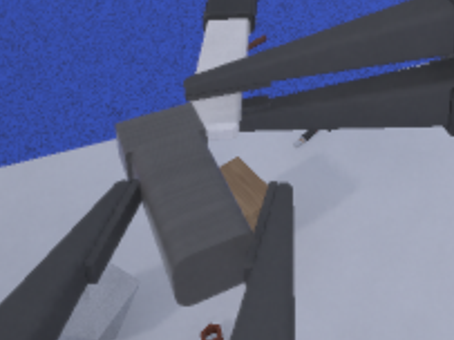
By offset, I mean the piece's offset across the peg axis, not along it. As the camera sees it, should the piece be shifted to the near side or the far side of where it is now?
the far side

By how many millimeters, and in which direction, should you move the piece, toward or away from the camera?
3.7 mm away from the camera

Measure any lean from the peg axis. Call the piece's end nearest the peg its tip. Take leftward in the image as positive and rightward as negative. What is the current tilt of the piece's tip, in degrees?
21°

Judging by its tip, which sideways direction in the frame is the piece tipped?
Left

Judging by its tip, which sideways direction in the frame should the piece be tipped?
Right

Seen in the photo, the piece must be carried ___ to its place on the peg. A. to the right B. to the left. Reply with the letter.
A

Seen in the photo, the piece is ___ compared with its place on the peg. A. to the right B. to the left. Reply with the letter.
B
